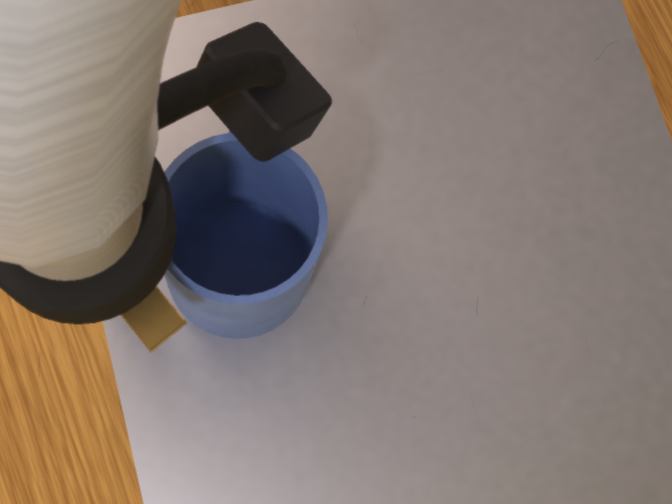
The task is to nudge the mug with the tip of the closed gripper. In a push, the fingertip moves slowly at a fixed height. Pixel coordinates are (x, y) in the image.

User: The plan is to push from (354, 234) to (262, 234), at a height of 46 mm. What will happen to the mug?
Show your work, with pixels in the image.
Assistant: In the image, it goes mostly left.
The center of mass is at (238, 234).
The push's line passes through the center of mass.
Pushing left, through the center of mass, slides it with almost no turn.
Answer: It slides along with almost no turn.
